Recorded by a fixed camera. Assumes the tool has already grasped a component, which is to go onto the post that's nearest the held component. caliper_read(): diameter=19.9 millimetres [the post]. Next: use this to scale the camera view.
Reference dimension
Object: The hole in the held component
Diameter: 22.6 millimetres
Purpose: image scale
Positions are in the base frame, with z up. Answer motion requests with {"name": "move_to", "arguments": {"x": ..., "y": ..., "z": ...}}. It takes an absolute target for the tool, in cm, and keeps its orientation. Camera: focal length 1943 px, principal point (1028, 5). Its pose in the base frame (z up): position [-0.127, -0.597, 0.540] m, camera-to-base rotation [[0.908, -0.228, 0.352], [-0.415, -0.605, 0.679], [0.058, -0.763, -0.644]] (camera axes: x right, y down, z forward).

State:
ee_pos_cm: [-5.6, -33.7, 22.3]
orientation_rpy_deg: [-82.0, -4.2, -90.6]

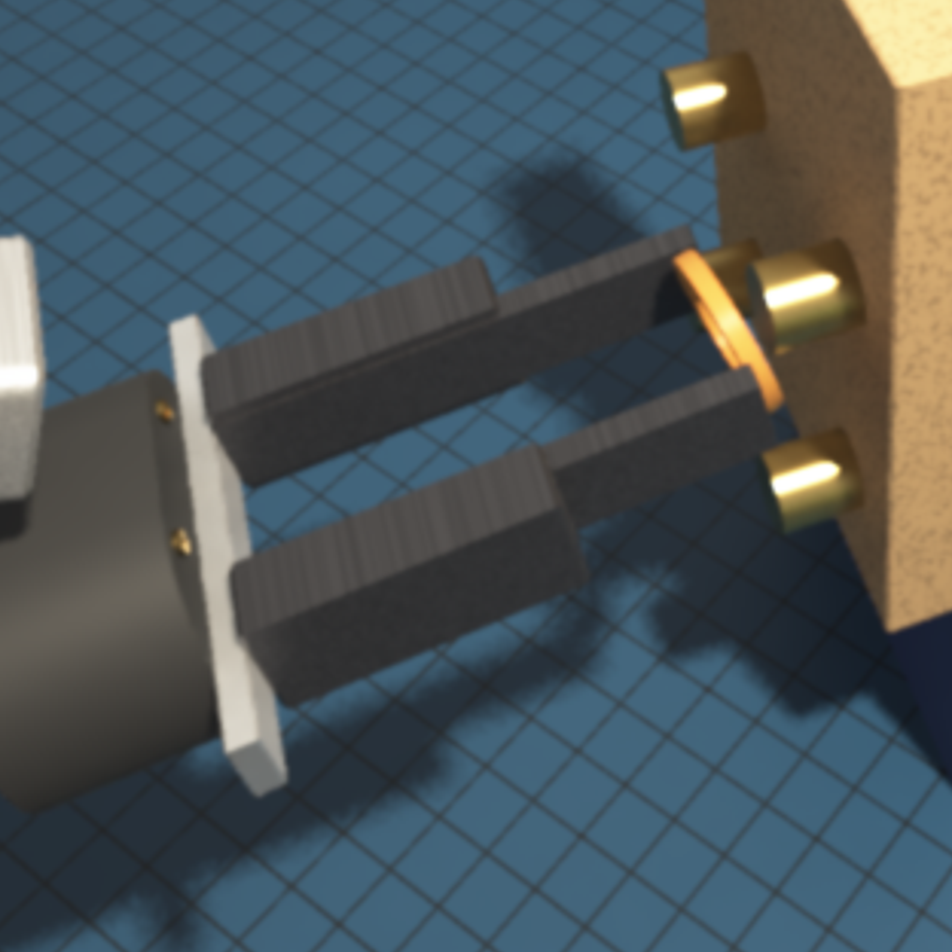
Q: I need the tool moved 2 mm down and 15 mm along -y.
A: {"name": "move_to", "arguments": {"x": -5.6, "y": -35.2, "z": 22.1}}

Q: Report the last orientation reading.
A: [-82.0, -4.2, -90.6]
